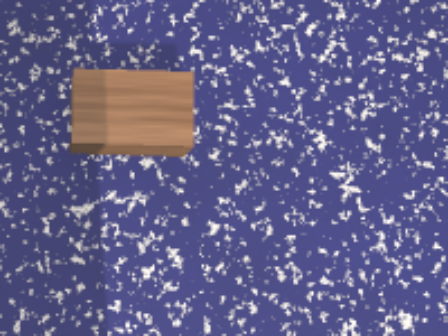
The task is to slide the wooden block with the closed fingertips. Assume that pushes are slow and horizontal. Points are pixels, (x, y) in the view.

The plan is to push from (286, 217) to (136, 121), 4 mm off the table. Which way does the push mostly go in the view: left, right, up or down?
left

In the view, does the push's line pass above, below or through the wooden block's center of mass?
Through it

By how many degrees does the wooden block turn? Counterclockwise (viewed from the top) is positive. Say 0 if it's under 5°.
0
